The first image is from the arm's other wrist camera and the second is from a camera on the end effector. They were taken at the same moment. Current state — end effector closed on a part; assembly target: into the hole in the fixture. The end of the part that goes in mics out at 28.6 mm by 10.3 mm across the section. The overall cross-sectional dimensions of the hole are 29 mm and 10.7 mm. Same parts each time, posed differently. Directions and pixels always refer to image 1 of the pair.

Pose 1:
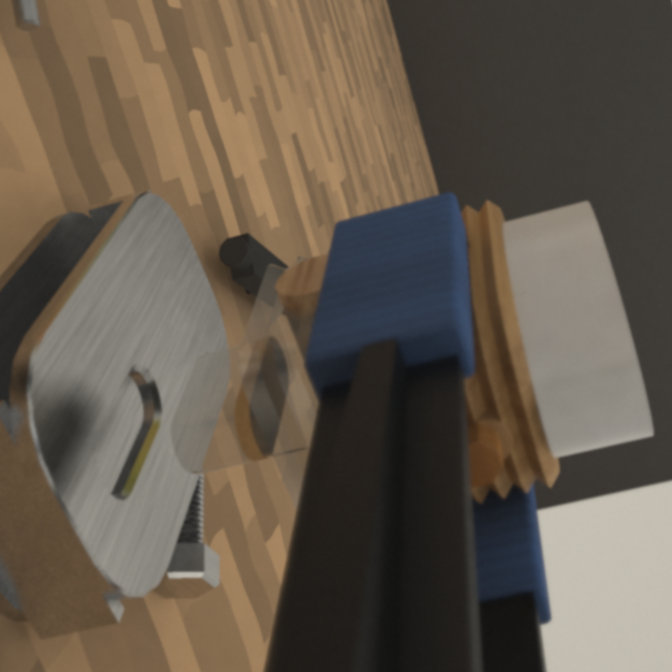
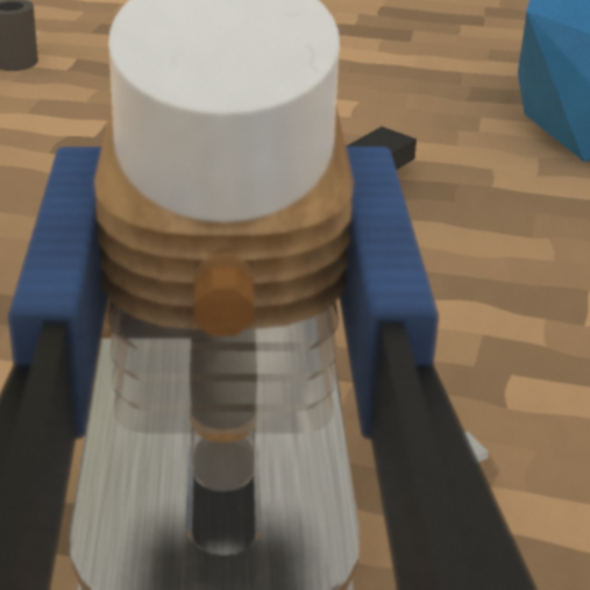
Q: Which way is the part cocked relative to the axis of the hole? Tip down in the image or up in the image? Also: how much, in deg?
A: 0°

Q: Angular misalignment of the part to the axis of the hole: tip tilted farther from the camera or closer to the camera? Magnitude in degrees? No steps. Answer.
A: 0°

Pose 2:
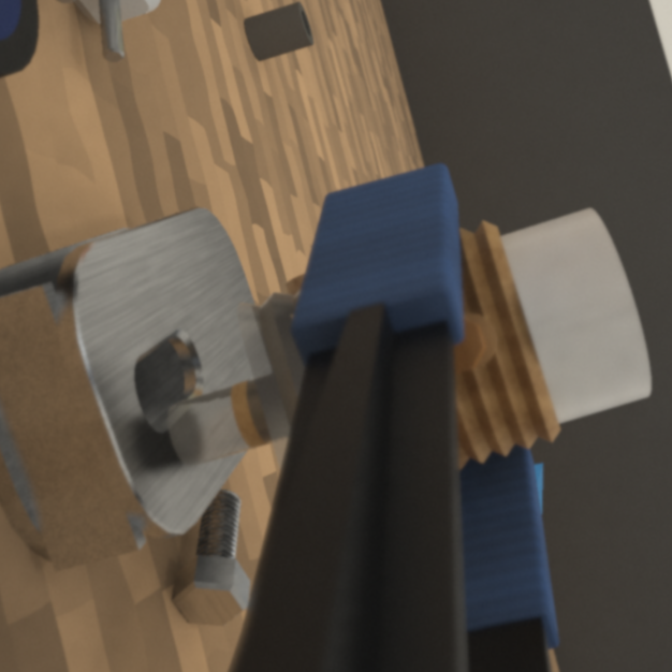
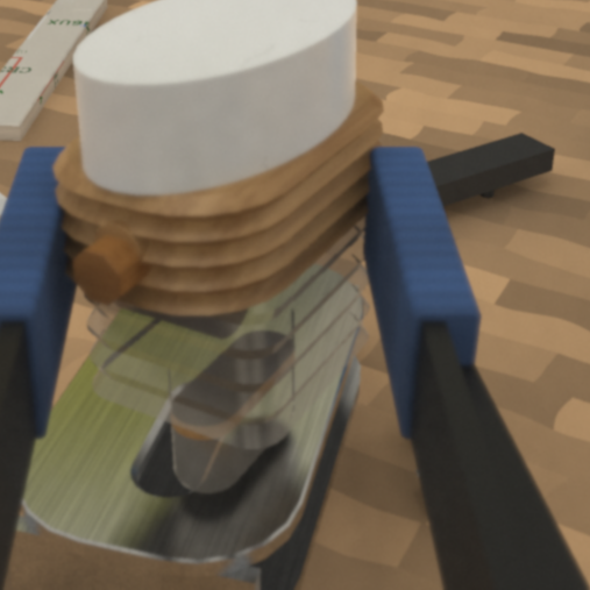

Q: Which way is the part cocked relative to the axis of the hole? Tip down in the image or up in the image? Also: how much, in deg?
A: 2° down

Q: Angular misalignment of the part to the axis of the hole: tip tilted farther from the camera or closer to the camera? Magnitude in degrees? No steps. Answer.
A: 2° closer

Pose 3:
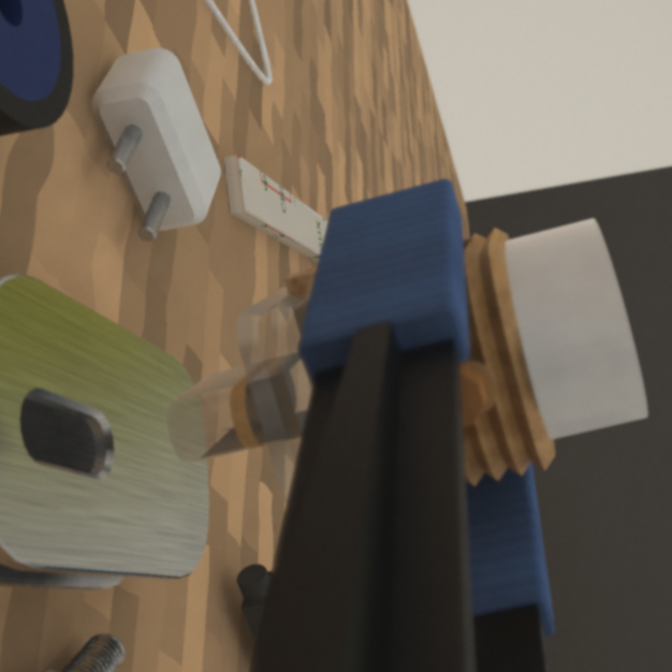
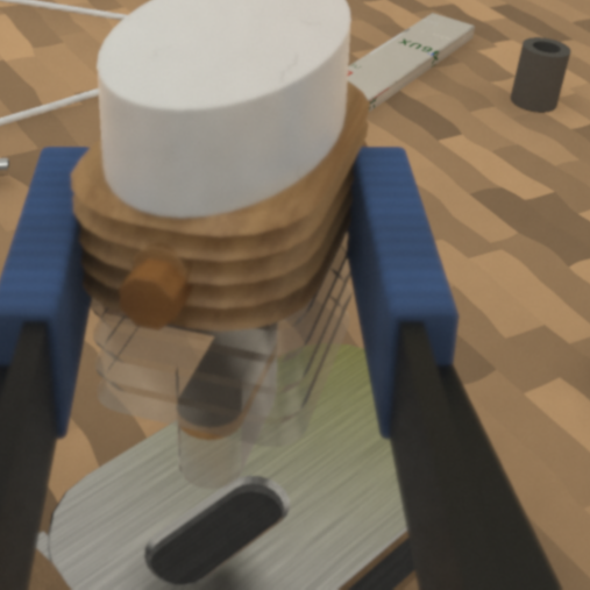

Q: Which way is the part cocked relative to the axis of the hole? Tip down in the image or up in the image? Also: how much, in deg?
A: 5° down
